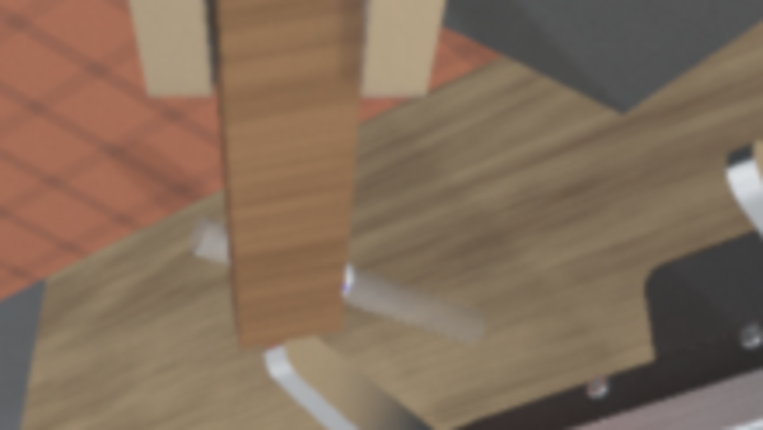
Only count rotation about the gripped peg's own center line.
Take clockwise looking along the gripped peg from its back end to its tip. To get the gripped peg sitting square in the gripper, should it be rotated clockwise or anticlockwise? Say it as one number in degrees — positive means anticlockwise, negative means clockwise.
-12
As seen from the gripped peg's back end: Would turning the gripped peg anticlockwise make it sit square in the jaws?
No
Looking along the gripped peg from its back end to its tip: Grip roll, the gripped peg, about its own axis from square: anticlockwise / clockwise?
Anticlockwise
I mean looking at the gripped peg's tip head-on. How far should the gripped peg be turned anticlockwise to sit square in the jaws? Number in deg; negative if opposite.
12
